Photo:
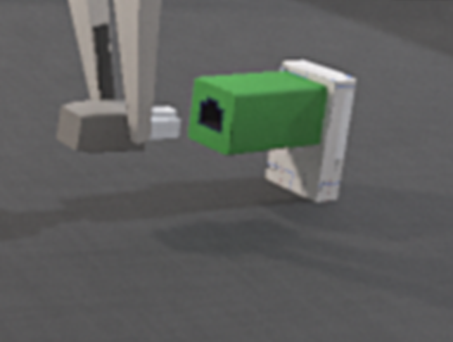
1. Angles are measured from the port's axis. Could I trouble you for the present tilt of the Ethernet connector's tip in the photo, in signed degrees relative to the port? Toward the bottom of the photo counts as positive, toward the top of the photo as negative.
+3°
